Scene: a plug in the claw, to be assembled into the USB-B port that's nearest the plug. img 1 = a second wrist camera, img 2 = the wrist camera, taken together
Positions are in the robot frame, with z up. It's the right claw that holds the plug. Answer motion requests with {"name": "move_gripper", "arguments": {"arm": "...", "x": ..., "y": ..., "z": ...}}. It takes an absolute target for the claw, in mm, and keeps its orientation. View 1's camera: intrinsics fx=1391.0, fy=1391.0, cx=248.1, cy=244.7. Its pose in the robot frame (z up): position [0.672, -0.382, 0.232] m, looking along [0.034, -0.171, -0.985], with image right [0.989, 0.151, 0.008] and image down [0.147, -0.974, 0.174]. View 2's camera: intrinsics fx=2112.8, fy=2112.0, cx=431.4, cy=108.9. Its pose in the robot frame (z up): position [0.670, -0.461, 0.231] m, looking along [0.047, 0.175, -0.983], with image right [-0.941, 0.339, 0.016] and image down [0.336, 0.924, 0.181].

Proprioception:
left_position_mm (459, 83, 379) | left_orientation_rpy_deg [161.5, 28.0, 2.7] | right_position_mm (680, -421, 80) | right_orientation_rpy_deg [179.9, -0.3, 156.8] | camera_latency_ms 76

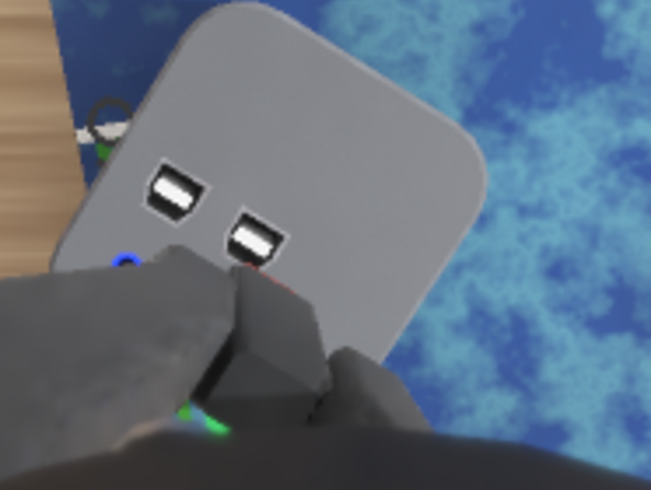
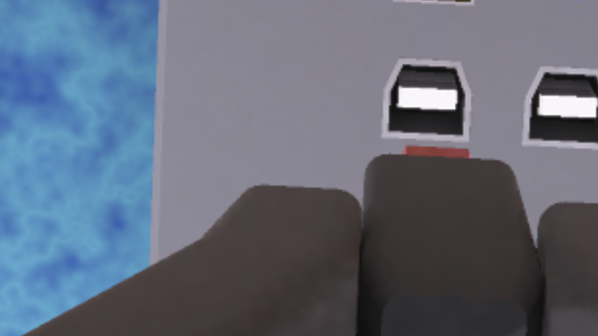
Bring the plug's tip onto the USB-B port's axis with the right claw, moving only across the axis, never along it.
{"name": "move_gripper", "arguments": {"arm": "right", "x": 680, "y": -421, "z": 80}}
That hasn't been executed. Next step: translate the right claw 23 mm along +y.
{"name": "move_gripper", "arguments": {"arm": "right", "x": 680, "y": -398, "z": 80}}
